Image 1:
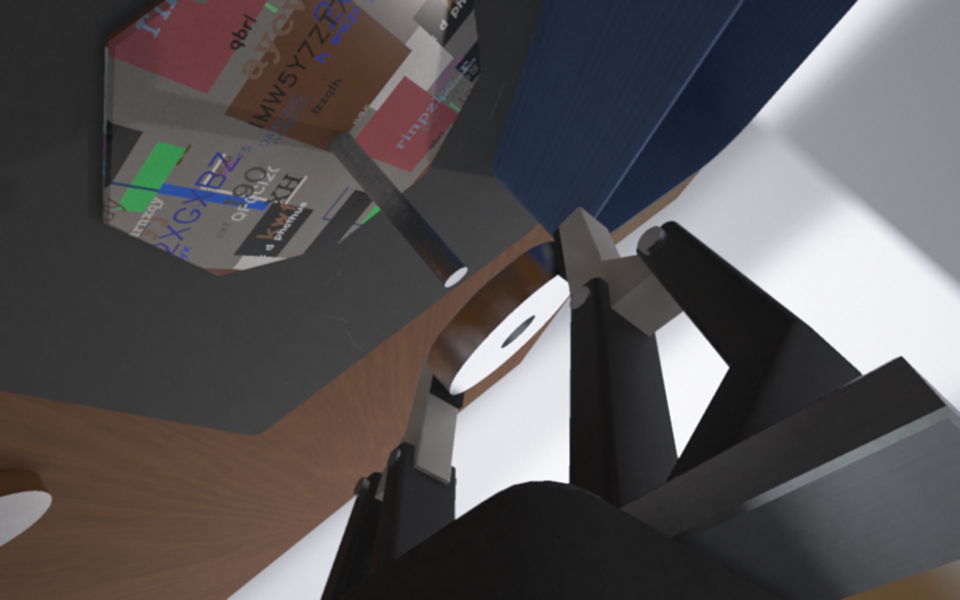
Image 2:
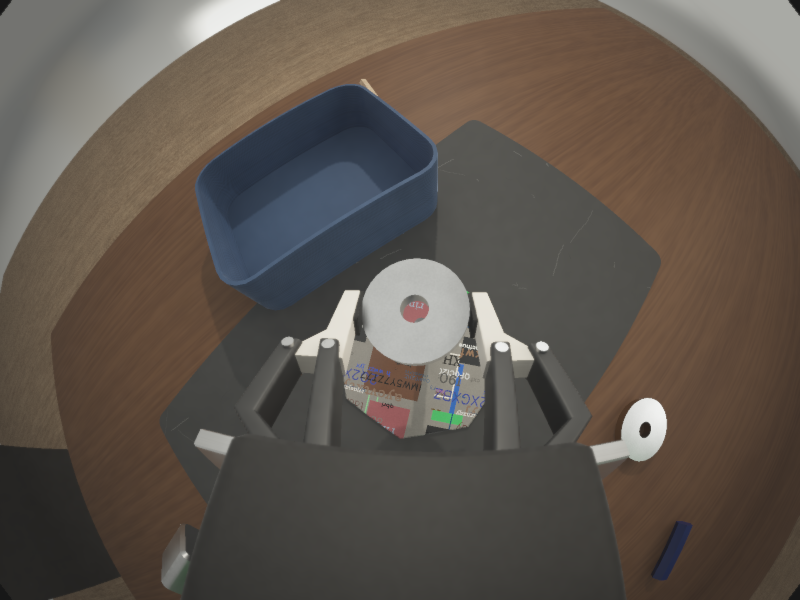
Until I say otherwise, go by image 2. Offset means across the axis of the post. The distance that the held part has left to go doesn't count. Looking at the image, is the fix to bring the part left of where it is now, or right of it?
The fix is to bring it right.
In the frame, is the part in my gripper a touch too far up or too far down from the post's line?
up
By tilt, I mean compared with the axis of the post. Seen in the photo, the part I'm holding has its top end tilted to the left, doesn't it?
Yes
